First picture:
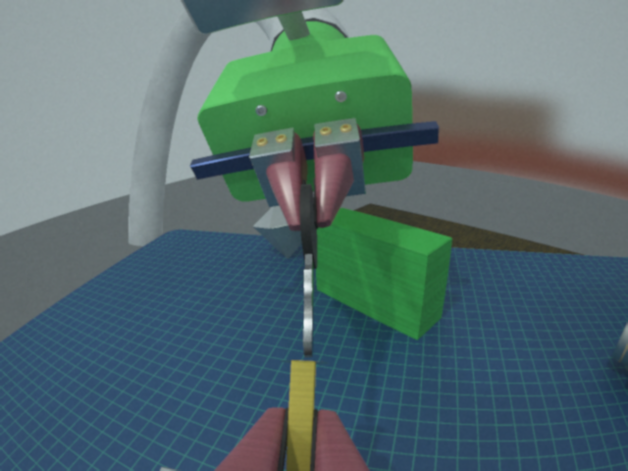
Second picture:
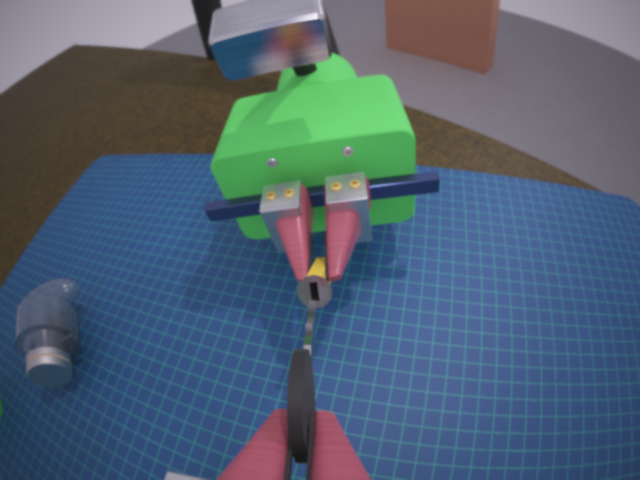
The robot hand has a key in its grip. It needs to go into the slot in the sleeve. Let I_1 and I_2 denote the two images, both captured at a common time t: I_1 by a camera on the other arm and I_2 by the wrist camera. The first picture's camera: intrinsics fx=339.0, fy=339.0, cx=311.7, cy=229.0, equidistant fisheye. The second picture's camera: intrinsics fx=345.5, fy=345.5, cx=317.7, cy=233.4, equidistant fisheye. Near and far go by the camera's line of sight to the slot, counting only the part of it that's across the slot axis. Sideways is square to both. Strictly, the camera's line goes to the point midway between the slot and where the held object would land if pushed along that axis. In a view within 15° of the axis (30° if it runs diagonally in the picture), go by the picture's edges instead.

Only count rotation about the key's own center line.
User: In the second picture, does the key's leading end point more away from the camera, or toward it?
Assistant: away
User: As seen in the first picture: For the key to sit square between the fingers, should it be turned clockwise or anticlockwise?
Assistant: anticlockwise
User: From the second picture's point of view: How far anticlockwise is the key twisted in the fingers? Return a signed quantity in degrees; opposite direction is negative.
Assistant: +5
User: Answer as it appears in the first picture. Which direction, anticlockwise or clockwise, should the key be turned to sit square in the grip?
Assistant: anticlockwise
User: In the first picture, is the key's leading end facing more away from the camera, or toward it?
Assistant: toward
